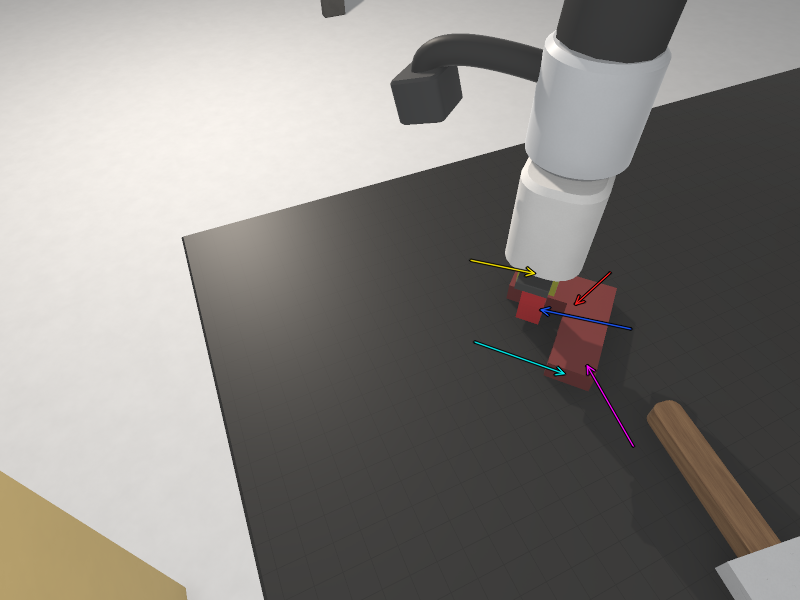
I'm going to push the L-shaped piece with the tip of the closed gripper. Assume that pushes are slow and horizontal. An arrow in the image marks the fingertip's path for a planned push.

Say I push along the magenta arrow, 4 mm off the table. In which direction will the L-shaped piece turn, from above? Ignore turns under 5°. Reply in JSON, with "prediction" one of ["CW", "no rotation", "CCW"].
{"prediction": "CW"}
